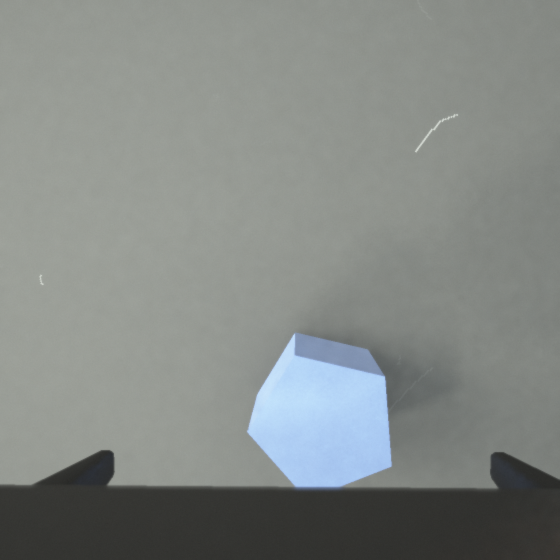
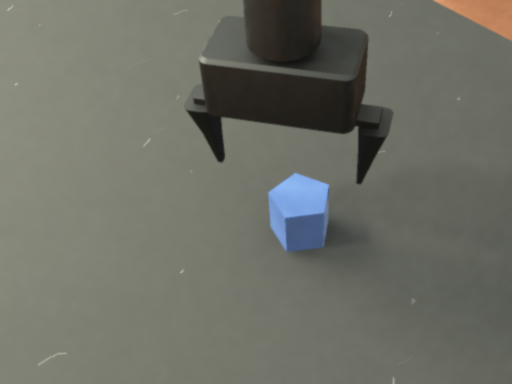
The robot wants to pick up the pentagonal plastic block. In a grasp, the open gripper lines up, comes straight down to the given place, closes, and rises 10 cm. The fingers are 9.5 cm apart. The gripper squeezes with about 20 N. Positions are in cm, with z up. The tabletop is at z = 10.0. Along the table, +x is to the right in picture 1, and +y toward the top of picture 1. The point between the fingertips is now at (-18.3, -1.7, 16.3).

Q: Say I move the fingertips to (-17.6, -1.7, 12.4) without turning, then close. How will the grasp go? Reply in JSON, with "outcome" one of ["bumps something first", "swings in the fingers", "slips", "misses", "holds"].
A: {"outcome": "holds"}

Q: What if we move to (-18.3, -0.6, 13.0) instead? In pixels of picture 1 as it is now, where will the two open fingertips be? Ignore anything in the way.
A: (150, 386) and (452, 386)

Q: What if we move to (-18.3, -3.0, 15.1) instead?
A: (131, 488) and (471, 491)
